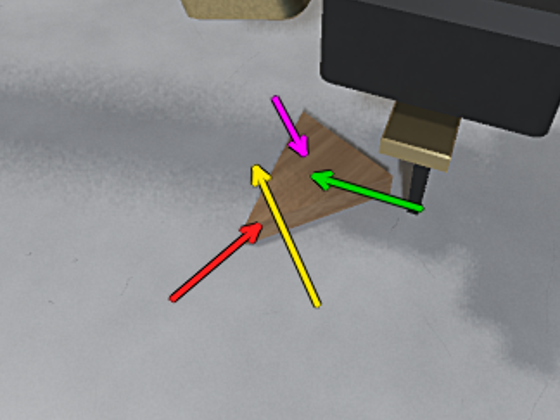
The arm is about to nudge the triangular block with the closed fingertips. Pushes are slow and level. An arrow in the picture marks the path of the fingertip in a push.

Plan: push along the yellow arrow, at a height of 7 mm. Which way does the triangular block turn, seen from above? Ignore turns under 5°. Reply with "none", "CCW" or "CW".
CW
